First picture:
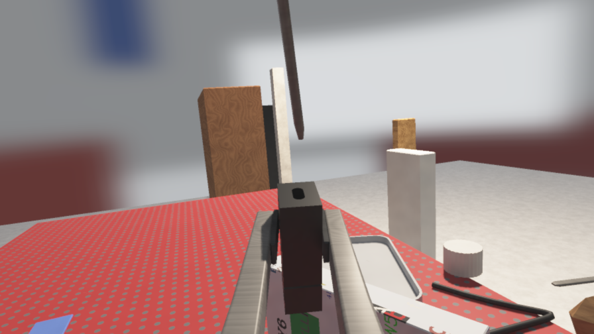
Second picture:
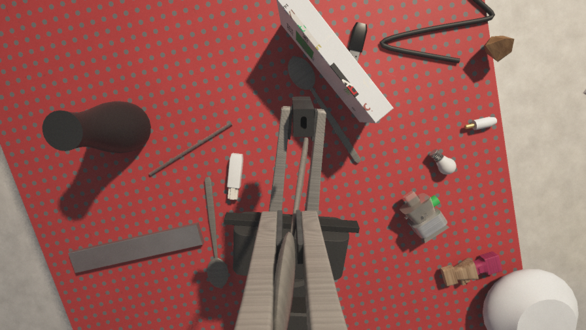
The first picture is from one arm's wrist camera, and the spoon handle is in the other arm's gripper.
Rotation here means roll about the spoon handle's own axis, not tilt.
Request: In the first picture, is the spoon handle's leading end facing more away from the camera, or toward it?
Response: away
